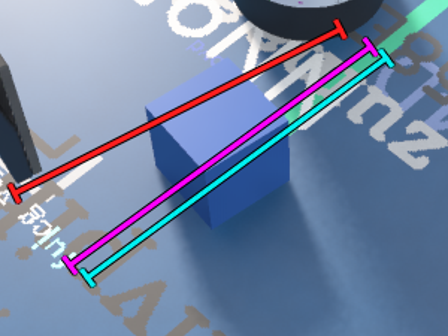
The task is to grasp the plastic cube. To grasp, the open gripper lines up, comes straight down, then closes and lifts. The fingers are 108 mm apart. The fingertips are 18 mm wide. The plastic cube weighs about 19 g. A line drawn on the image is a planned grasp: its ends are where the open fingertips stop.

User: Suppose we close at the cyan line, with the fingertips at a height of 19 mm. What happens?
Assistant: It's held firmly, and lifts cleanly.
